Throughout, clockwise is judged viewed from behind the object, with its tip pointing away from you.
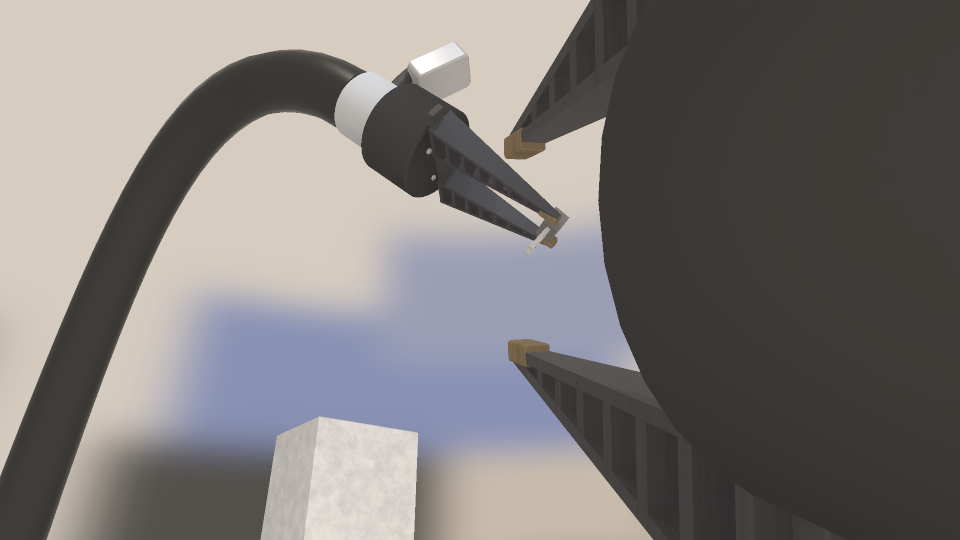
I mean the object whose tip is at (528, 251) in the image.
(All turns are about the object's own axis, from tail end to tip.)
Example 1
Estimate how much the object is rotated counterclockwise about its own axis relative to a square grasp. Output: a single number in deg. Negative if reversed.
15.4
